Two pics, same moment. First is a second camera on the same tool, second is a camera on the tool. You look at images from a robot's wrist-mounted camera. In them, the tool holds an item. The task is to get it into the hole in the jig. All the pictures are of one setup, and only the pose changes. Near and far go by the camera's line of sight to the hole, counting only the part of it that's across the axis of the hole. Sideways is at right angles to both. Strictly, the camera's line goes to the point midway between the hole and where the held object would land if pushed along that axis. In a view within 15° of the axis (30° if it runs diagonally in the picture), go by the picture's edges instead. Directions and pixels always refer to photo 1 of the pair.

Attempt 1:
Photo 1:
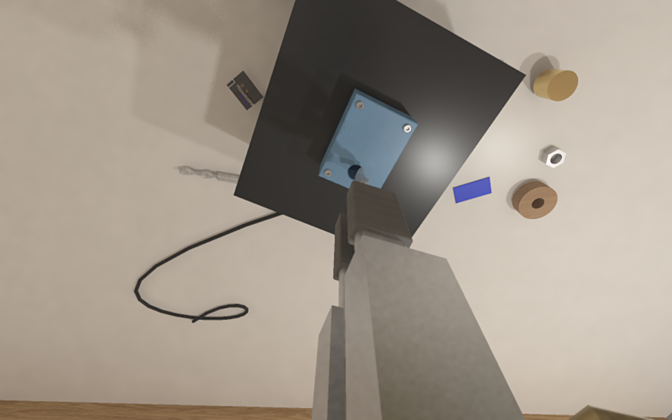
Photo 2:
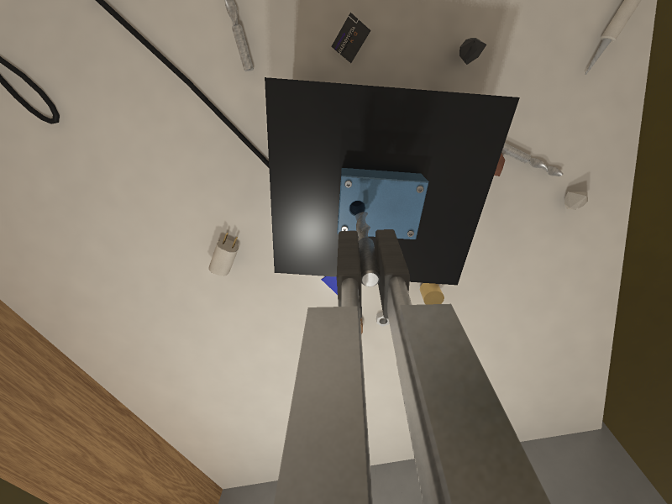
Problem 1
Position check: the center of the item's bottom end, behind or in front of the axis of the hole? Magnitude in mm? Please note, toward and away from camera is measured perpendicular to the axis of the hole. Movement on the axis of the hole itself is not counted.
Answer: 1.1 mm in front
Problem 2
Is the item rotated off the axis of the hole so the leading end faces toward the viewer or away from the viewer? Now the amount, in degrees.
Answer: 0 deg
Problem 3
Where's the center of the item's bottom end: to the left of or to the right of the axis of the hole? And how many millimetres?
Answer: 3.9 mm right
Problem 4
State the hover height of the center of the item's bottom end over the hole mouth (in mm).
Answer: 6.0

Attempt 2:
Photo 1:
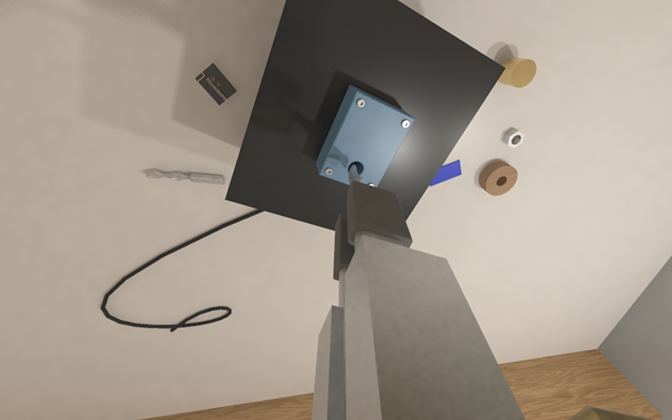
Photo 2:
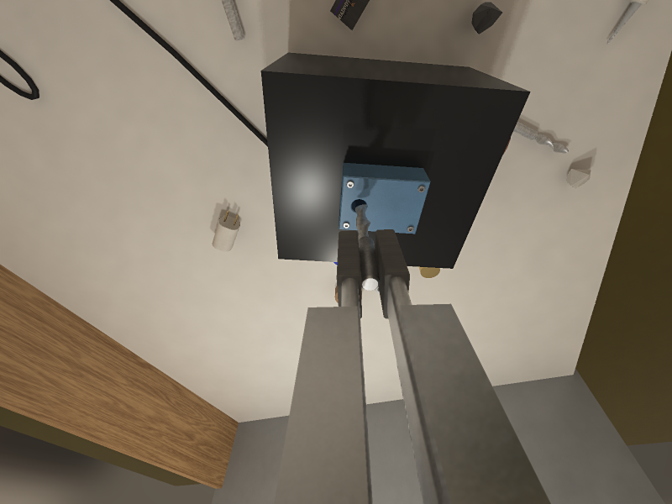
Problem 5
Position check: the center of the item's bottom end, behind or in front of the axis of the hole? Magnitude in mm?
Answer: 4.1 mm in front
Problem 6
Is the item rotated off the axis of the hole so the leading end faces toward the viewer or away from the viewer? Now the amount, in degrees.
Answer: 3 deg away
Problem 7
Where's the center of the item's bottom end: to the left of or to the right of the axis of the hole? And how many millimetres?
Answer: 2.2 mm left
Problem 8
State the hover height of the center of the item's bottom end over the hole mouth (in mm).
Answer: 9.1
